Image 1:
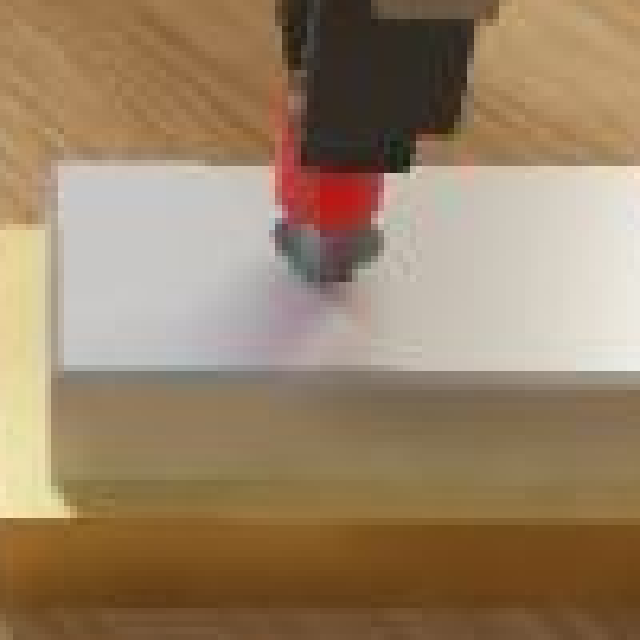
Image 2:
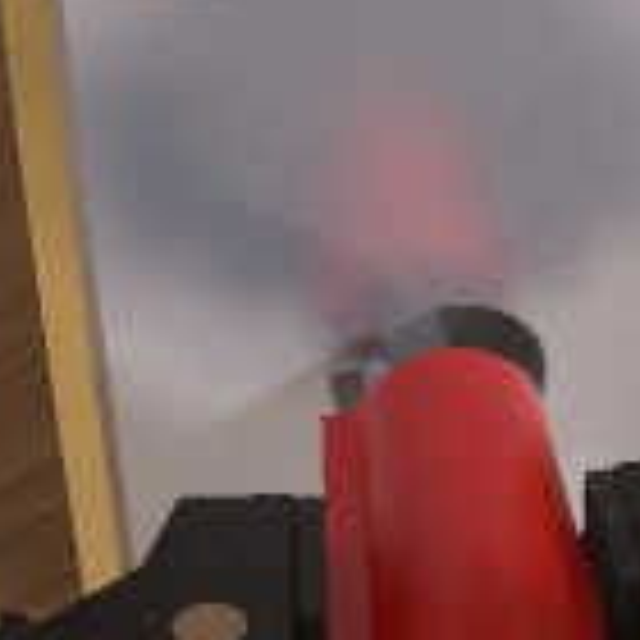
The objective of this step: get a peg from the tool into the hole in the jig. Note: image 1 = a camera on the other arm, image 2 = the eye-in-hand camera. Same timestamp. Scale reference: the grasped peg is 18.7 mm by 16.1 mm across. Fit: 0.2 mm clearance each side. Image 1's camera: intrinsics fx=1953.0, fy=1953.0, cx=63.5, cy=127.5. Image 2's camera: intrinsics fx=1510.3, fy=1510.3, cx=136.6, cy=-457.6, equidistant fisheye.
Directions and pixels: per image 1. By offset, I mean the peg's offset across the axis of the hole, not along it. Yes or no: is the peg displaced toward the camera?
Yes
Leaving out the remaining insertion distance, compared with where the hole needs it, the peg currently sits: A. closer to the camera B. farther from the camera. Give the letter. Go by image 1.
A
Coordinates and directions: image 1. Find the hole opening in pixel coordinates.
(327, 236)
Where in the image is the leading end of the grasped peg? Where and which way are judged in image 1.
(327, 198)
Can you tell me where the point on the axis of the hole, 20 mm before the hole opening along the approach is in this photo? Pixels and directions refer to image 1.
(340, 126)
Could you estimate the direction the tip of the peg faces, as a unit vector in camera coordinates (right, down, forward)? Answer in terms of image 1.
[-0.02, 0.83, 0.55]
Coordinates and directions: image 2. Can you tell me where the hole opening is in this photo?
(455, 384)
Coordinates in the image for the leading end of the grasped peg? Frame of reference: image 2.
(447, 424)
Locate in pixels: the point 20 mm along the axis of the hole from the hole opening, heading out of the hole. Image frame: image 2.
(480, 510)
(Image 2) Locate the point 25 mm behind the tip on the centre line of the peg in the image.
(479, 604)
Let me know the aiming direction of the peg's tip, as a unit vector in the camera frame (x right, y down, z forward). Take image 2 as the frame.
[0.09, 0.00, 1.00]
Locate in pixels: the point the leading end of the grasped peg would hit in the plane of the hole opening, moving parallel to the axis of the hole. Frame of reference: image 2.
(438, 376)
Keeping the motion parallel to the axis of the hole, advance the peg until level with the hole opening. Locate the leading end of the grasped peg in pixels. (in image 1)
(322, 242)
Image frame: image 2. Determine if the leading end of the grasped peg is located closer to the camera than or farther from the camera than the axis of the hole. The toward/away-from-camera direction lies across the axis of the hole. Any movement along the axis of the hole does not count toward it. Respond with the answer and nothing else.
closer
